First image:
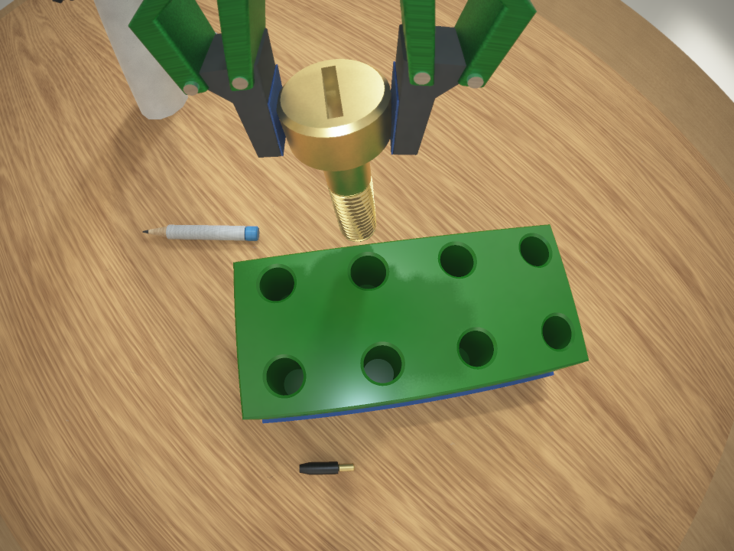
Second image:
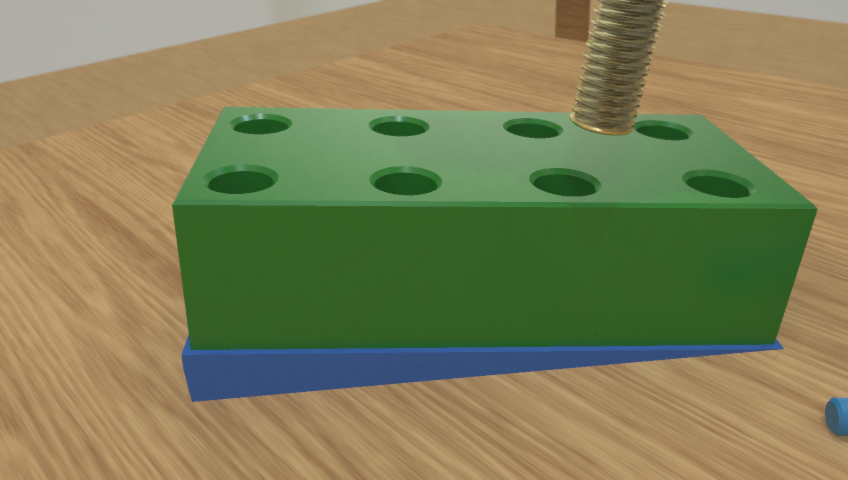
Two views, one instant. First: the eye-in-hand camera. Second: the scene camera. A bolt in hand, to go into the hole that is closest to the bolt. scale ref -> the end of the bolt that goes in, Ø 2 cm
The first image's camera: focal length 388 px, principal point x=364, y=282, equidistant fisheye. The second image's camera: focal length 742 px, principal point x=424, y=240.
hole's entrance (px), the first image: x=368, y=270
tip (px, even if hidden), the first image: x=358, y=226
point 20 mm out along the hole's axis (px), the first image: x=369, y=257
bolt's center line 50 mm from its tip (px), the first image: x=347, y=171
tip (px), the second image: x=600, y=124
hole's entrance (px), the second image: x=565, y=181
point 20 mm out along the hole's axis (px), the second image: x=573, y=125
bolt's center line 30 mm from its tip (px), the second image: x=625, y=24
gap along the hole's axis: 25.9 mm
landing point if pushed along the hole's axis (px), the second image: x=588, y=202
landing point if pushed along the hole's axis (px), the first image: x=358, y=246

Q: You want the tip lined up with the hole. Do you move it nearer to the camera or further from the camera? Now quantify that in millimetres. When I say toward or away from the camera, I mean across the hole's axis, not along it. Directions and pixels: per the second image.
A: further, 14.3 mm

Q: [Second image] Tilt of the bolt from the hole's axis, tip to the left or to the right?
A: left

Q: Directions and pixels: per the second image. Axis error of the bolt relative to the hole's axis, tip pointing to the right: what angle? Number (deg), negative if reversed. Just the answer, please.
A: -5

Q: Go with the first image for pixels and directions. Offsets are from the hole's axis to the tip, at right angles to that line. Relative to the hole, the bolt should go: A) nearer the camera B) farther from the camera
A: A

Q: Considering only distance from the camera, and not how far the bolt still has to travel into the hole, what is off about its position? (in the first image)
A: It is too far from the camera

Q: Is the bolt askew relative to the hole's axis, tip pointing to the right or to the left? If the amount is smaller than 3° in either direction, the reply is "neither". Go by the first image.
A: right
